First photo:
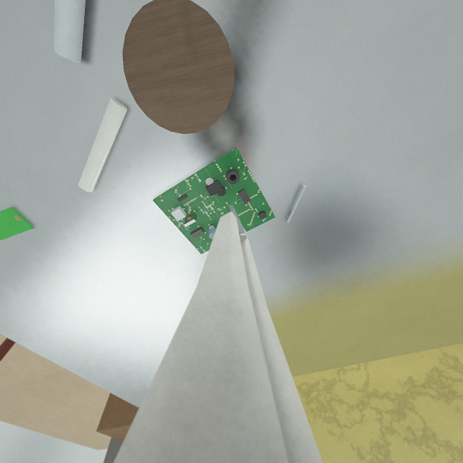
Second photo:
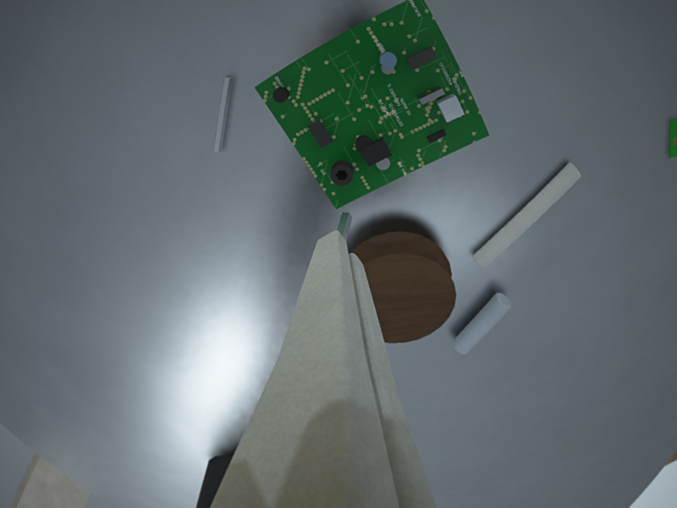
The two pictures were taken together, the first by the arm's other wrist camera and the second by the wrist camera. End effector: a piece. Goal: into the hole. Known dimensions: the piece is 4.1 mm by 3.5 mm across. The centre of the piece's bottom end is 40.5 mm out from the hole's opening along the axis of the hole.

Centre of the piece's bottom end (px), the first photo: (230, 208)
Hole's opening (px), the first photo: (233, 177)
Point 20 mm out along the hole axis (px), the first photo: (234, 189)
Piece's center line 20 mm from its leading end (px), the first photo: (237, 223)
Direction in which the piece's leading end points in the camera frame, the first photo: [-0.15, -0.46, 0.87]
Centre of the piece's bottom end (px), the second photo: (345, 216)
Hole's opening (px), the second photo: (341, 175)
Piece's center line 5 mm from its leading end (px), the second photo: (343, 225)
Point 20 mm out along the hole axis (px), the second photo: (339, 195)
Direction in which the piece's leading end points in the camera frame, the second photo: [0.17, -0.65, 0.74]
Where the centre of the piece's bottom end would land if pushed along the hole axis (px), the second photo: (349, 171)
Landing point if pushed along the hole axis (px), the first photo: (228, 180)
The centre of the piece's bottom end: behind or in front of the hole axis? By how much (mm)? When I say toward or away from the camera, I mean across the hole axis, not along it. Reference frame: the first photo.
1.7 mm behind
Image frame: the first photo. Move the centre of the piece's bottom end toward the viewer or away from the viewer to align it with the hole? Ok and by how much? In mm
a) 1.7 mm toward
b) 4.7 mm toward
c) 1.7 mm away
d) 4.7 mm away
a
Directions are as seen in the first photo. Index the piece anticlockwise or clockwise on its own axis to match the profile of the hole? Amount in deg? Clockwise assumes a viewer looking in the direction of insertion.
2° clockwise
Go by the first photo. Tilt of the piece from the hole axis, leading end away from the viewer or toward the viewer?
Away
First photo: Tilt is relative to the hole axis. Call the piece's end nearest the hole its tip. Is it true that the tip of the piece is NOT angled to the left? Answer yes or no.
no
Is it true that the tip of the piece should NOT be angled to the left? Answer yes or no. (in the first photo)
yes
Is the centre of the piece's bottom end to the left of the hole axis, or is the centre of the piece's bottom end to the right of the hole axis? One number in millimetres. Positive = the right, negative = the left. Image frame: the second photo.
2.8
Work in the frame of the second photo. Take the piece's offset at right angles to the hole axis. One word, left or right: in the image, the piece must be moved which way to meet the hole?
left
